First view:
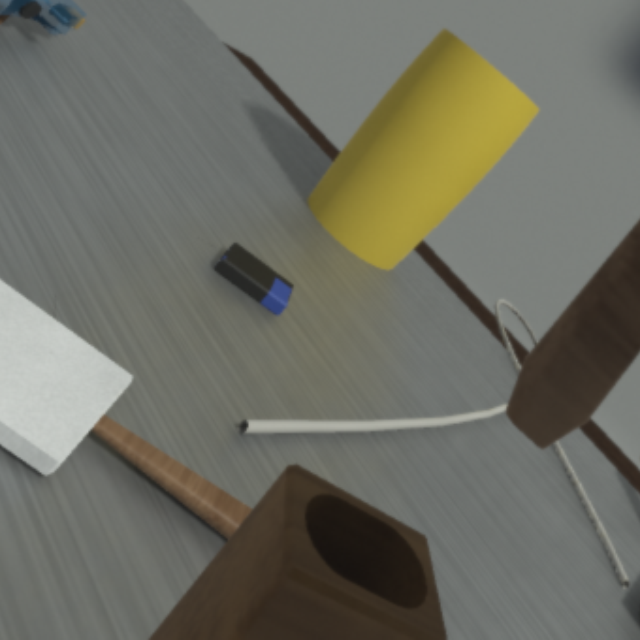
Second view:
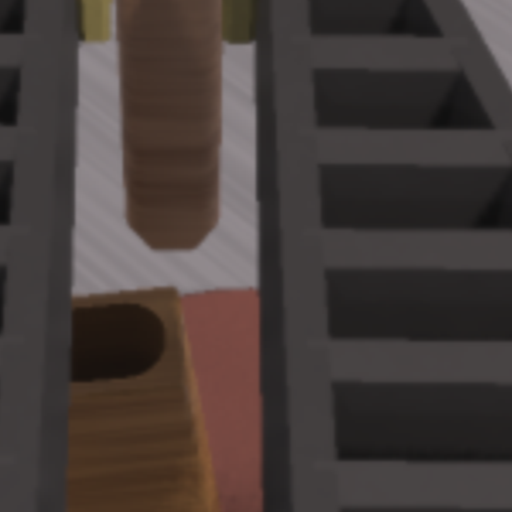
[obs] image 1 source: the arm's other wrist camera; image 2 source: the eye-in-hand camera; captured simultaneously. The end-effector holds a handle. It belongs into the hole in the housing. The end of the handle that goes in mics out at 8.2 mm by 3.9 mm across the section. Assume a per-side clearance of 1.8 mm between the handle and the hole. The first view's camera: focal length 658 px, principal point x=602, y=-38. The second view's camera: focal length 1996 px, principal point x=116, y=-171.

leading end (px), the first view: x=524, y=429
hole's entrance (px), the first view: x=367, y=549
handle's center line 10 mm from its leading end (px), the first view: x=600, y=333
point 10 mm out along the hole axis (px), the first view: x=458, y=426
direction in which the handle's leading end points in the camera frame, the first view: [-0.67, 0.67, -0.32]
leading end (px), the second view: x=172, y=239
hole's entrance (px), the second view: x=102, y=342
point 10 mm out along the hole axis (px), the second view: x=88, y=289
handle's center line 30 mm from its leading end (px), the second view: x=169, y=35
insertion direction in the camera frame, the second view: [0.12, 0.65, 0.75]
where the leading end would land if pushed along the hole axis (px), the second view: x=184, y=299
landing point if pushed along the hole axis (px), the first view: x=436, y=553
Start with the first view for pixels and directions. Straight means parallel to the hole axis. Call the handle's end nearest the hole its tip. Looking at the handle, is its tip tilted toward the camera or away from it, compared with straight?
toward
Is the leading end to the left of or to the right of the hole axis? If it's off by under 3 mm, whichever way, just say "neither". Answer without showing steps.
right
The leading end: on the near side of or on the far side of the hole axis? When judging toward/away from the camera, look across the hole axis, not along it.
far side
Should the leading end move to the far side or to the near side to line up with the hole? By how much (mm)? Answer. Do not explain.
near side, 7.2 mm
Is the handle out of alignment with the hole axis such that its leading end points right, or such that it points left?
left
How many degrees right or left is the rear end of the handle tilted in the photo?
3° right.
